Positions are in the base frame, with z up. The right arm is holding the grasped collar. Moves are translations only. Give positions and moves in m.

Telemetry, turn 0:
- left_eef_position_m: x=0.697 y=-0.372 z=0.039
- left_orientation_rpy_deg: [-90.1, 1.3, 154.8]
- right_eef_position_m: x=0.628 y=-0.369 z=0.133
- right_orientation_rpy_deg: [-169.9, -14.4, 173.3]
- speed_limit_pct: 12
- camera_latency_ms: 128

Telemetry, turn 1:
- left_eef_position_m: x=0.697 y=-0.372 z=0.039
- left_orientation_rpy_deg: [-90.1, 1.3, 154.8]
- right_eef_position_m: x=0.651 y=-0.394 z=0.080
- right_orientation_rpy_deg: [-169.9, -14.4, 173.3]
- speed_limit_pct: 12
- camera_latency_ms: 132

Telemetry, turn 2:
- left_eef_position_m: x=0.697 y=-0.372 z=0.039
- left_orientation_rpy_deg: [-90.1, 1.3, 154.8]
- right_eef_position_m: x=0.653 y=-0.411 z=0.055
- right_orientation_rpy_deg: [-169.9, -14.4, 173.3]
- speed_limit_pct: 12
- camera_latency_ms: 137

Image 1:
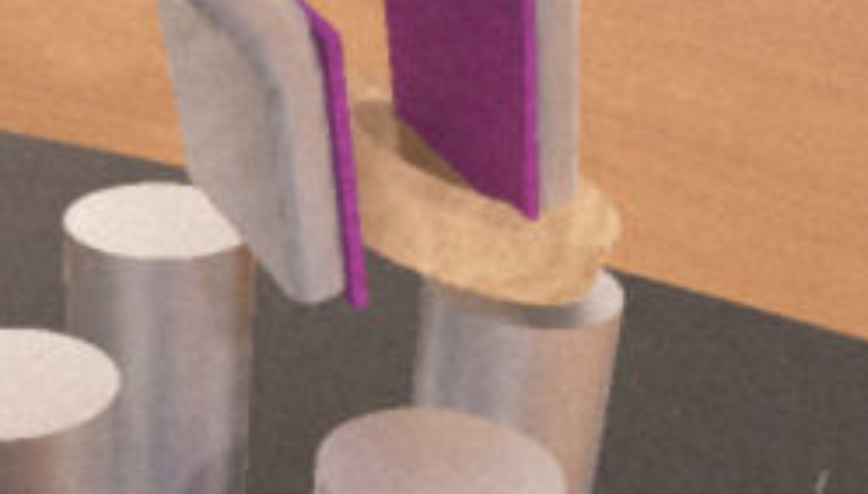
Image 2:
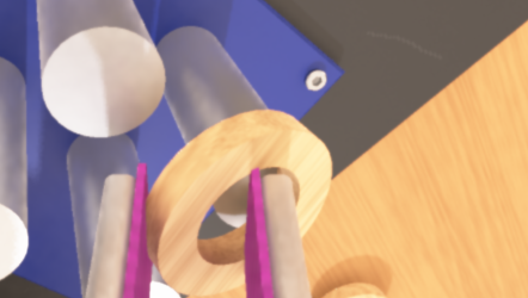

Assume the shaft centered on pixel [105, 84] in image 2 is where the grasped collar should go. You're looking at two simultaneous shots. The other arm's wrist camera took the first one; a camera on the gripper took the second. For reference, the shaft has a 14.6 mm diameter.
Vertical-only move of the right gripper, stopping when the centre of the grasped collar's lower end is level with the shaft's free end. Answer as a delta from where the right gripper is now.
x=0.000 y=0.000 z=-0.005

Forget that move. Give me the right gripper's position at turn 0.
x=0.628 y=-0.369 z=0.133
